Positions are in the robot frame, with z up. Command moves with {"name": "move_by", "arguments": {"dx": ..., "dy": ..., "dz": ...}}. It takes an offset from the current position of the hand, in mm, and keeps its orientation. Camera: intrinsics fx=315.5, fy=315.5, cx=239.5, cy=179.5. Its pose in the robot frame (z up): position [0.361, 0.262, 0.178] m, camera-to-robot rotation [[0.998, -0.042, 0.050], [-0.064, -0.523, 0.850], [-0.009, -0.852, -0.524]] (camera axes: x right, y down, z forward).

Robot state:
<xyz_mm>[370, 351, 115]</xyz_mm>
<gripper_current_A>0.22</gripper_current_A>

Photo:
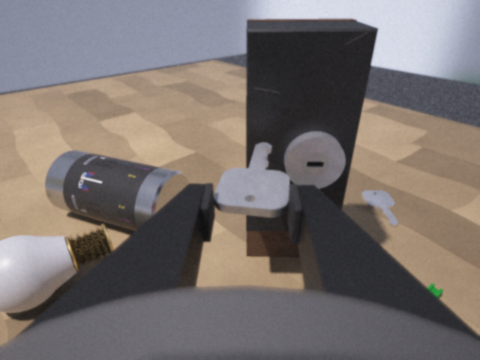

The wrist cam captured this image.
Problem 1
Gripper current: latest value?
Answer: 0.22 A

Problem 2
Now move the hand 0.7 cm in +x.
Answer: {"name": "move_by", "arguments": {"dx": 7, "dy": 0, "dz": 0}}

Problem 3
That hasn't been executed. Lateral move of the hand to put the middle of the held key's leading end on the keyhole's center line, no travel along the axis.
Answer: {"name": "move_by", "arguments": {"dx": 25, "dy": -3, "dz": -11}}
